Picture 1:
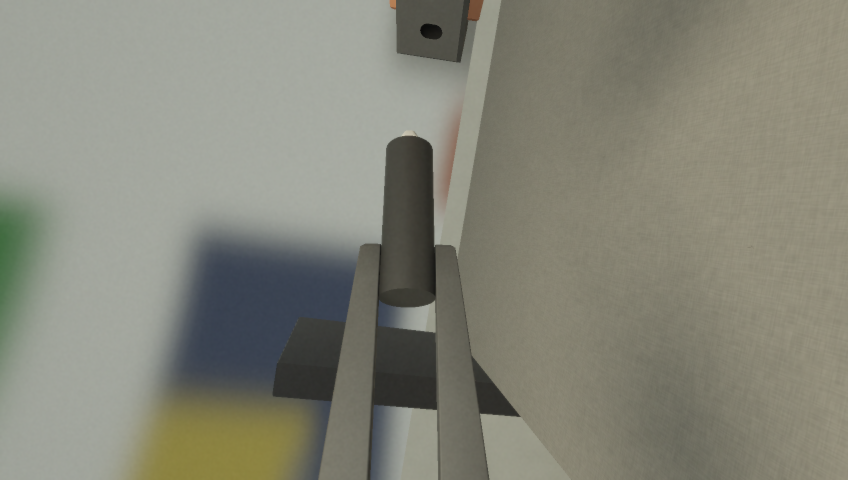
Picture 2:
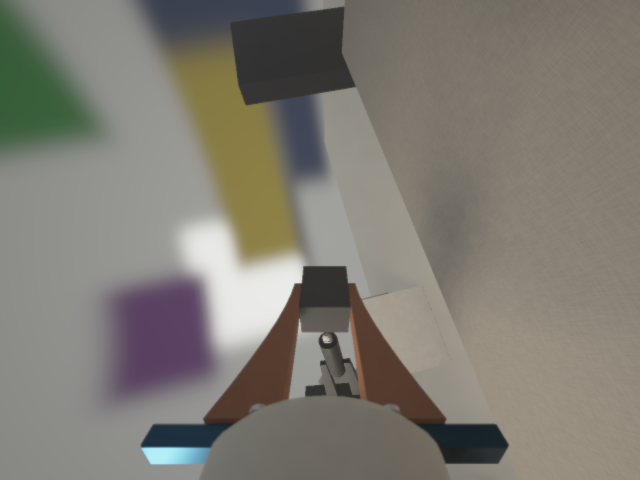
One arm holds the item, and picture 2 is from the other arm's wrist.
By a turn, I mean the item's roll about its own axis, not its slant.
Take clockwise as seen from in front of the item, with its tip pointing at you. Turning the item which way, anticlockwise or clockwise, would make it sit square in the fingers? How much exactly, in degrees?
0.0°
